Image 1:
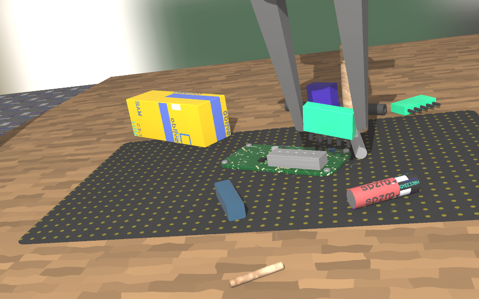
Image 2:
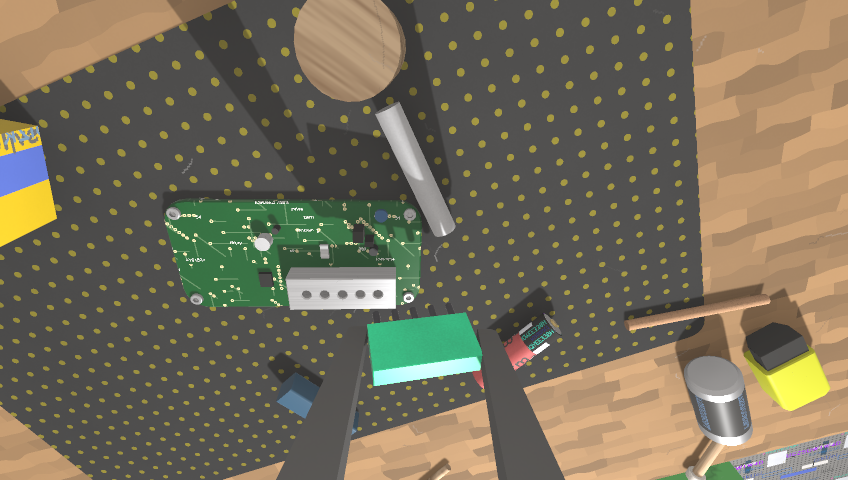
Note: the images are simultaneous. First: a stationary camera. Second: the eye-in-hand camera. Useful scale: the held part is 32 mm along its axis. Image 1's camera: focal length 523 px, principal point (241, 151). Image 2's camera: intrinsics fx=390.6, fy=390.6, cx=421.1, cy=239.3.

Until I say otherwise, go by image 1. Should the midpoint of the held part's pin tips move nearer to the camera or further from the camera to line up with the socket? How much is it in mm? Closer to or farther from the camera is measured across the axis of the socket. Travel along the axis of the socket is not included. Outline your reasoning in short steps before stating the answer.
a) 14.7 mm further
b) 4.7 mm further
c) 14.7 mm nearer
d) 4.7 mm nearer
Image 1: leading end at (329, 143), socket at (296, 153)
Image 2: leading end at (412, 309), socket at (342, 294)
Let g be the gap along the axis, d the offset away from image 1's camera, and s the offset to the right in image 1
s ≈ 28.0 mm
In image 1 it looks 4.7 mm out along the axis: 0.94 g + 0.35 d - 0.01 s = 4.7
In image 2 it looks 0.6 mm out along the axis: 0.57 g - 0.63 d - 0.53 s = 0.6
Solving: g = 10.8 mm, d = -14.7 mm
Answer: a
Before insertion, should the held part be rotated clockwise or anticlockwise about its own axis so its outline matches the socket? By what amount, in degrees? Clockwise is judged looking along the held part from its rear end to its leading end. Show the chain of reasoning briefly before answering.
Across its leading end, its midline runs from (309, 139) to (350, 147)
Matched to the socket, that would run from (309, 139) to (350, 147)
So it's rolled about 0°
Answer: 0 degrees
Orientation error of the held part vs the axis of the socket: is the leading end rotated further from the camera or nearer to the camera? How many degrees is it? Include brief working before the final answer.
If it were straight, the held part would be seen about 70° from end-on
It's seen about 59° from end-on
Its rear end leans 70 - 59 = 11° nearer to the camera, so its leading end points further from the camera
Answer: further, 11 degrees
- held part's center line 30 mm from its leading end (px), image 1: (329, 109)
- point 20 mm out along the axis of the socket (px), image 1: (293, 130)
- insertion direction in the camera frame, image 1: [0.15, 0.93, 0.33]
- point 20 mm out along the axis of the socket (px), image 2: (336, 322)
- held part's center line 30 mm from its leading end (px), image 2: (428, 366)
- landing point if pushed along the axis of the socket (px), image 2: (412, 295)
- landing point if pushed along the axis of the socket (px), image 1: (330, 155)
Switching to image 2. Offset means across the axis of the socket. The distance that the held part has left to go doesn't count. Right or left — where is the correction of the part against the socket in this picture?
Left
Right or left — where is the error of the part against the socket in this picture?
Right
